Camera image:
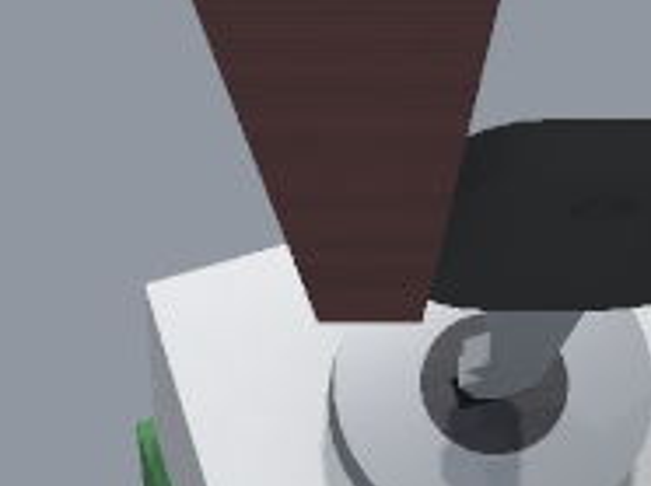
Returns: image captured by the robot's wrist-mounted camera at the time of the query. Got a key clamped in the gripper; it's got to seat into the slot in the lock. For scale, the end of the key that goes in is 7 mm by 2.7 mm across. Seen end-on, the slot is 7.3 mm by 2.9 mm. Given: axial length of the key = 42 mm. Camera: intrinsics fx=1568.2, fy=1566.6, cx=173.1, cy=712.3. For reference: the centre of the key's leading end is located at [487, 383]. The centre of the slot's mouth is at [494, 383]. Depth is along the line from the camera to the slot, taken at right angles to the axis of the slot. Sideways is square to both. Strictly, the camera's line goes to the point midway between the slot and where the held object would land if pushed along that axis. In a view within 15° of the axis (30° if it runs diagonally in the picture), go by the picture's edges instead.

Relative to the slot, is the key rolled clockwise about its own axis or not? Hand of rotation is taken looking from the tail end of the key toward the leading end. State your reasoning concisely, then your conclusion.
Across its leading end, its midline runs from [475, 383] to [499, 383]
Matched to the slot, that would run from [475, 386] to [498, 379]
So it's rolled about 17° clockwise
Answer: Yes
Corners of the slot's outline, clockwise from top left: [449, 379], [528, 356], [538, 387], [459, 410]
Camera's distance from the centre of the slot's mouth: 14.3 cm
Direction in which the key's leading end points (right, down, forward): [0.01, 0.13, 0.99]
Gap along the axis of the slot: 1.3 mm
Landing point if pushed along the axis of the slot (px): [484, 388]
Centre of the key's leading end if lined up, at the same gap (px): [497, 378]
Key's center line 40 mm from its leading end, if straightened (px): [610, 166]
